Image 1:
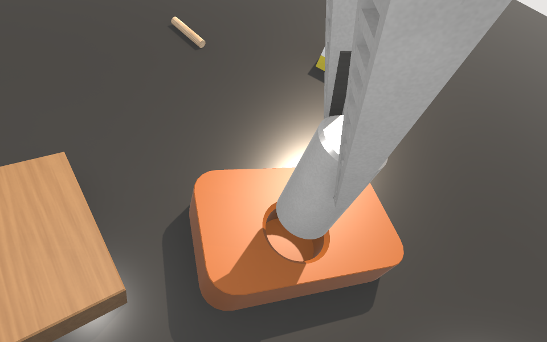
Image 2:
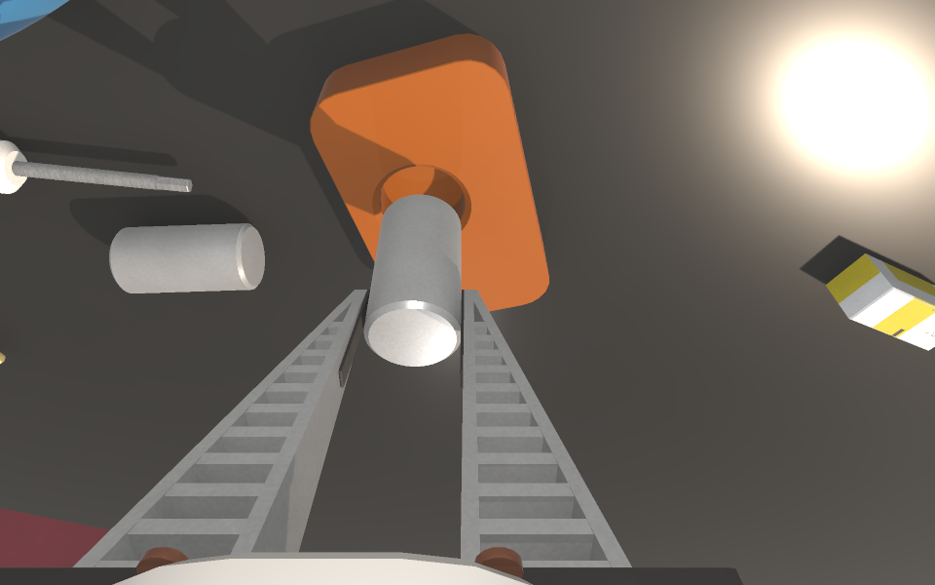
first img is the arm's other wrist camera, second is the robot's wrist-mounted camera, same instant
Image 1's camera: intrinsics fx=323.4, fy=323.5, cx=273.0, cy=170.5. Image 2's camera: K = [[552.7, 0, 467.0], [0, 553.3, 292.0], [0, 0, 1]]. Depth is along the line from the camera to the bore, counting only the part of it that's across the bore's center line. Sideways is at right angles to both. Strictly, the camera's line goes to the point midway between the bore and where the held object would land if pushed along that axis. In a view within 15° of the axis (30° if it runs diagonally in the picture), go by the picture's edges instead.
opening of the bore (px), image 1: (296, 229)
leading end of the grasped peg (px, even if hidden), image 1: (302, 214)
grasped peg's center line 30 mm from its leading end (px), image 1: (332, 171)
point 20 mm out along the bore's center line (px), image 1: (314, 205)
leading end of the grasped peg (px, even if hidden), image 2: (421, 225)
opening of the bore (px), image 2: (422, 207)
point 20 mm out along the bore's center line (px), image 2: (419, 246)
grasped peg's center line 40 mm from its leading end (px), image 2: (414, 319)
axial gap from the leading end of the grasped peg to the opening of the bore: 12.1 mm
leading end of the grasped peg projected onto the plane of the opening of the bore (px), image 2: (423, 202)
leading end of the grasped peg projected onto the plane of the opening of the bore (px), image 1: (293, 228)
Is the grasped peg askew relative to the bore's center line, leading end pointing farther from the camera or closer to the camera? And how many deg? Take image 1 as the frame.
0°
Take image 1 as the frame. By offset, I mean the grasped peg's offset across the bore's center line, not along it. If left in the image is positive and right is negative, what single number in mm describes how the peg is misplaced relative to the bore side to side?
+1.8 mm
